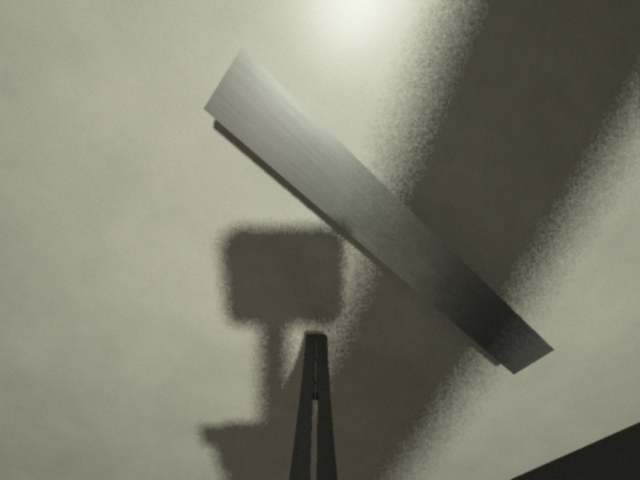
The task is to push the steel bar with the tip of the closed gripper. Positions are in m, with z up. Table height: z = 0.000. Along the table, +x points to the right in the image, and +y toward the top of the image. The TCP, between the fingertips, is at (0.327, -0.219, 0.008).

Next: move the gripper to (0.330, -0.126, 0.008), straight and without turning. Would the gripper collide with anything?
Yes
